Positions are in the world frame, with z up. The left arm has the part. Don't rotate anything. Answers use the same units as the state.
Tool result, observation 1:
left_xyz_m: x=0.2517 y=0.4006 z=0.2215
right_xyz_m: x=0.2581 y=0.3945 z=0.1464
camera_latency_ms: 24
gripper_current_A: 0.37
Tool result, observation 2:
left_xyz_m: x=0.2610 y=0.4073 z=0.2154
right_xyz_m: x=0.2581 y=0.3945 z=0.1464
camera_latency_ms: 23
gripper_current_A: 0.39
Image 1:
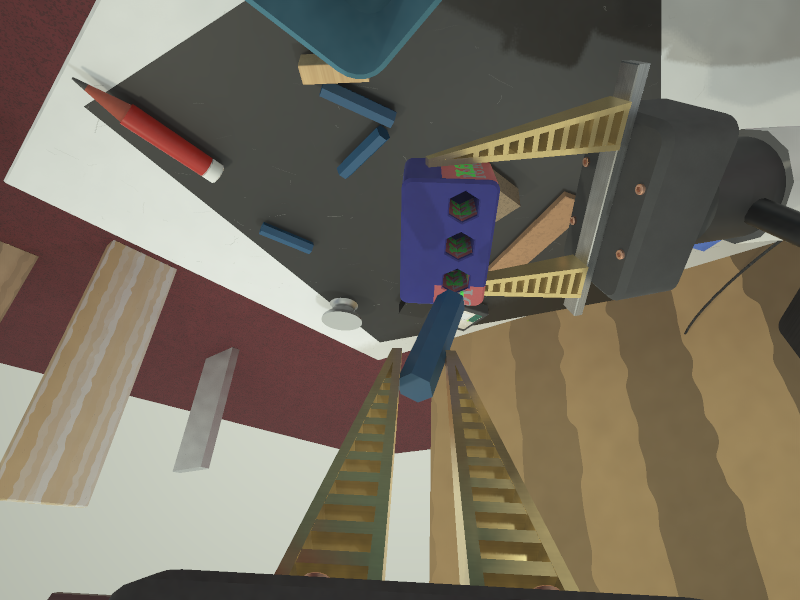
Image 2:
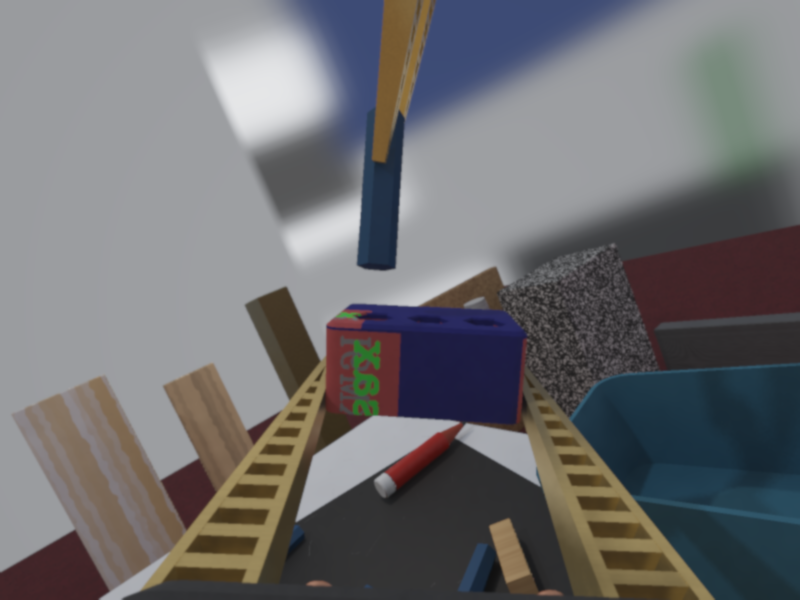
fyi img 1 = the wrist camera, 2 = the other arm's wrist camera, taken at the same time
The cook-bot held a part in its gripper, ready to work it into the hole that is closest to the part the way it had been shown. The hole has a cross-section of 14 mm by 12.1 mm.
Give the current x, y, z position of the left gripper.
x=0.2610 y=0.4073 z=0.2154
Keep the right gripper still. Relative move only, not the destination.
x=0.0000 y=0.0000 z=0.0000
